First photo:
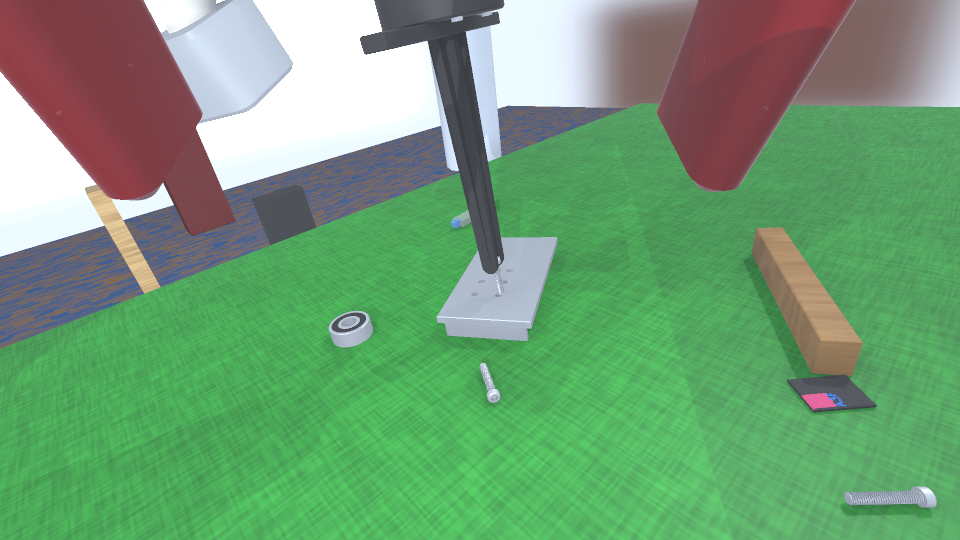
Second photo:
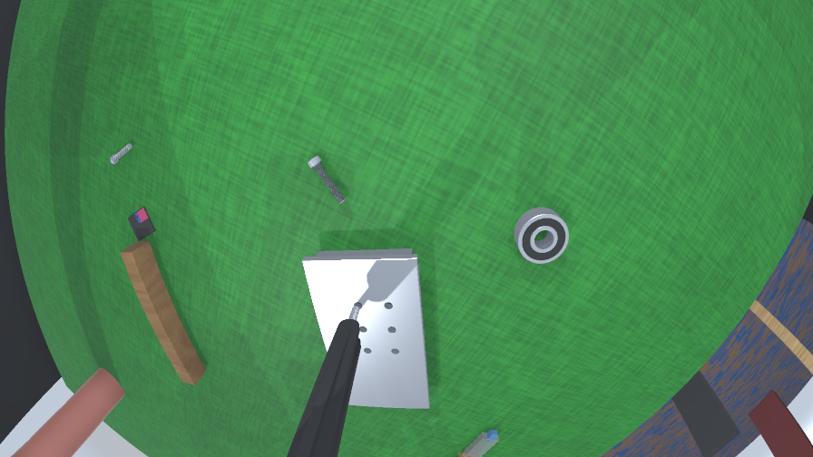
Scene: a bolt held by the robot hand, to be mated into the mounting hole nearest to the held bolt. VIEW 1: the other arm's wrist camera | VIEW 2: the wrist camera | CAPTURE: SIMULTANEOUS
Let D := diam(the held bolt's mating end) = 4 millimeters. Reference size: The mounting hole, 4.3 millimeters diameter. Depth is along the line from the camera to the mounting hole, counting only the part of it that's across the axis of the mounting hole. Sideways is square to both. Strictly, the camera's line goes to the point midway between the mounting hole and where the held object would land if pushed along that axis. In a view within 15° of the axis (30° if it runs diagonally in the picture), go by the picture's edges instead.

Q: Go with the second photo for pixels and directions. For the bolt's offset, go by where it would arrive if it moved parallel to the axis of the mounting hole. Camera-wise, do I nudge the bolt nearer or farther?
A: nearer
